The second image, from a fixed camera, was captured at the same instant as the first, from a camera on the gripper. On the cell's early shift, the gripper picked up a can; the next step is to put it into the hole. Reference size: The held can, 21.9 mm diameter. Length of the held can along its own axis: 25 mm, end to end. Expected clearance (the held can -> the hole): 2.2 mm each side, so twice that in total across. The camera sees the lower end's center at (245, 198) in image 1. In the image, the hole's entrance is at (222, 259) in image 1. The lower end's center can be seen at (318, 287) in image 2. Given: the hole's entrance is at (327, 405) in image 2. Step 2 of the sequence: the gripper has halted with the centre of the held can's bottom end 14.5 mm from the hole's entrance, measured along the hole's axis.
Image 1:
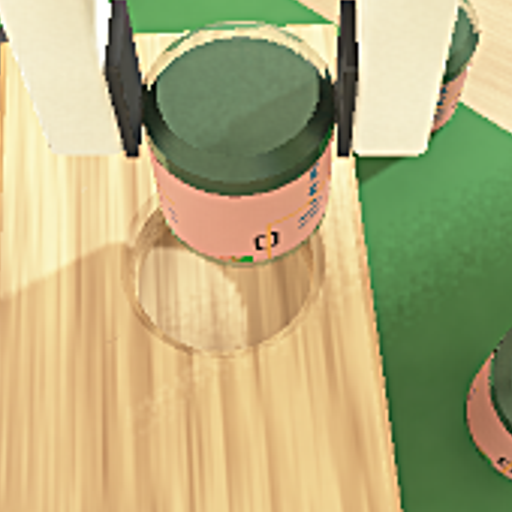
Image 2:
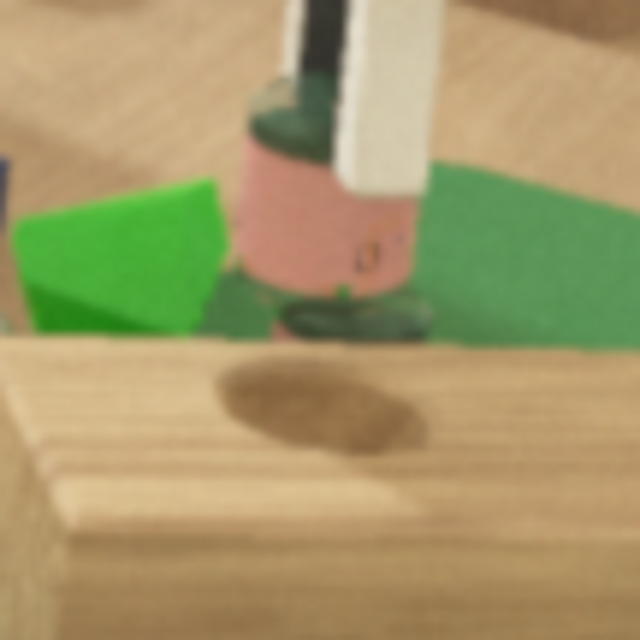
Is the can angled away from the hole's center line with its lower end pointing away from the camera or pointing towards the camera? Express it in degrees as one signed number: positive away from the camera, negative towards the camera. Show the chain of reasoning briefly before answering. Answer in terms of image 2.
Lower end at (318, 287)
10 mm back along its center line: (326, 213)
If it were straight, that would be at (330, 212)
The difference has a component of 1.2 px towards the camera
At about 2.68 px/mm, that's 1.2 / 2.68 = 0.4 mm
Its rear end leans asin(0.4 / 10) = 2° that way, so its lower end points away from the camera
Answer: 2
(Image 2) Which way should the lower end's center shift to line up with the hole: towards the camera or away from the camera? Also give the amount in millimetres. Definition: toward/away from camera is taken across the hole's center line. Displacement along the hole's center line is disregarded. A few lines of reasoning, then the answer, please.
Image 2: lower end at (318, 287), hole at (327, 405)
Image 1: lower end at (245, 198), hole at (222, 259)
Let g be the gap along the axis, d the offset away from image 2's camera, and s the offset to the right in image 2
s ≈ -3.3 mm
In image 2 it looks 14.3 mm out along the axis: 0.92 g + 0.39 d = 14.3
In image 1 it looks 3.5 mm across the axis (right is positive): 0.94 d - 0.34 s = 3.5
Solving: g = 14.5 mm, d = 2.5 mm
Answer: Towards, 2.5 mm
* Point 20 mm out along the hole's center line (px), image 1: (218, 197)
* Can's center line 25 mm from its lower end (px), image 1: (237, 89)
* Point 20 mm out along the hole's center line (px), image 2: (350, 257)
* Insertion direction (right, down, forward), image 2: [-0.10, 0.95, 0.30]
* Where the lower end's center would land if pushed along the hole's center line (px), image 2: (302, 393)
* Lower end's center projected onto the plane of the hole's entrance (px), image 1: (245, 242)
